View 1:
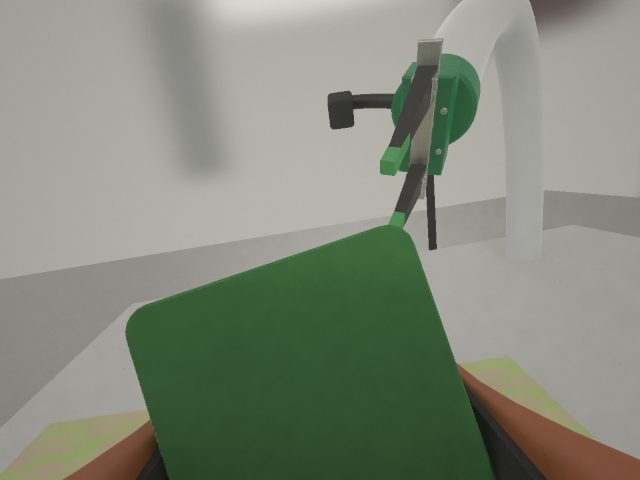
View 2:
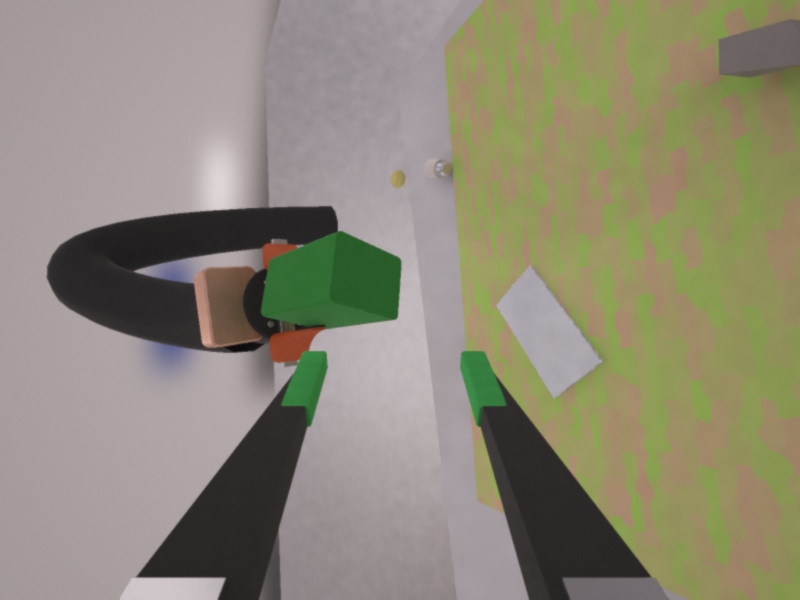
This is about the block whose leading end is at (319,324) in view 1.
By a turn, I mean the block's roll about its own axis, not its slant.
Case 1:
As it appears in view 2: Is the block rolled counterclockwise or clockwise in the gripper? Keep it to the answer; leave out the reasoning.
Clockwise

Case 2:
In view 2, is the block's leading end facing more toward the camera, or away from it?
Toward

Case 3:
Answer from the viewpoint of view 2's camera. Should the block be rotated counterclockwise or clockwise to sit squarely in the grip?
Counterclockwise

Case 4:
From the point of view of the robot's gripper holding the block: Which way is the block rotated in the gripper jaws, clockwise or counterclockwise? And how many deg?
Counterclockwise, 15°

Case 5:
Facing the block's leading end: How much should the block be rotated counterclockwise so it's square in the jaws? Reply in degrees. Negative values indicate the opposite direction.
15
